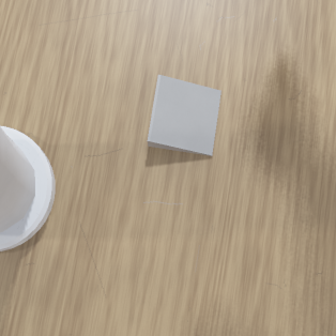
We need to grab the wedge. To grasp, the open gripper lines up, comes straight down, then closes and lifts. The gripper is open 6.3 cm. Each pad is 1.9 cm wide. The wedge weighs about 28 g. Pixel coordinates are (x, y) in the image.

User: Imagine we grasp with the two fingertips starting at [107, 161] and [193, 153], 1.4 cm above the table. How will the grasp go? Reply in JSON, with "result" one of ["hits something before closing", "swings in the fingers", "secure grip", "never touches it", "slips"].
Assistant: {"result": "slips"}
